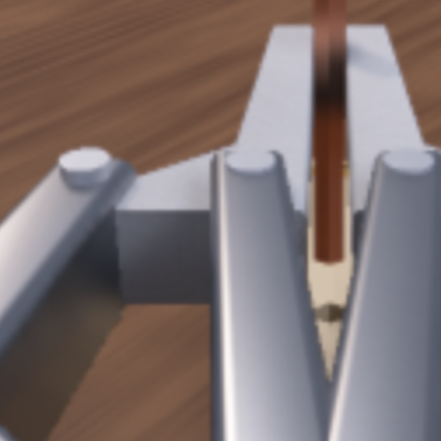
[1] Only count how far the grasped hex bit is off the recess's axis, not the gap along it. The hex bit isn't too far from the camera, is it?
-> Yes, it is.

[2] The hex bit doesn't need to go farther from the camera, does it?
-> No, it doesn't.
